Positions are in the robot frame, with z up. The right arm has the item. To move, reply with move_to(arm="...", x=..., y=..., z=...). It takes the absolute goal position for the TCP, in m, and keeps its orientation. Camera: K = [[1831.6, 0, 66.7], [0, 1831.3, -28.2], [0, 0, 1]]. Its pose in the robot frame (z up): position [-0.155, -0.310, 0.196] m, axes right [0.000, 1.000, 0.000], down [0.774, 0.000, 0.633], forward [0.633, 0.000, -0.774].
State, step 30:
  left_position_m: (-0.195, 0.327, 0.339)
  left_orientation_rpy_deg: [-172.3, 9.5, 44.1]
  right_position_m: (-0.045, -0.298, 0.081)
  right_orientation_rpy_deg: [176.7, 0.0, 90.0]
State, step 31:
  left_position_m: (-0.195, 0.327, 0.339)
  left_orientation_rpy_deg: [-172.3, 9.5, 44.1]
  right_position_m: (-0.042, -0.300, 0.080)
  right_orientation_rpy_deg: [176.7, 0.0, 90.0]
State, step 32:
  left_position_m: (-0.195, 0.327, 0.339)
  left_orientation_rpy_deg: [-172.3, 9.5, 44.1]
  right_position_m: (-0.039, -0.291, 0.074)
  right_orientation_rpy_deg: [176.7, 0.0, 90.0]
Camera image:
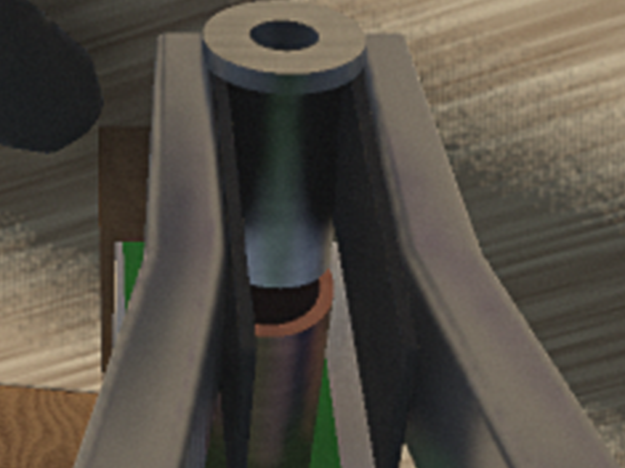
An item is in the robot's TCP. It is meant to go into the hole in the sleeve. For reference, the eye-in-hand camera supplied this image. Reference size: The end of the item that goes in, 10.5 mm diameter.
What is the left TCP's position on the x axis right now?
-0.195
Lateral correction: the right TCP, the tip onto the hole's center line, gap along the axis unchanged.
move_to(arm="right", x=-0.039, y=-0.291, z=0.068)
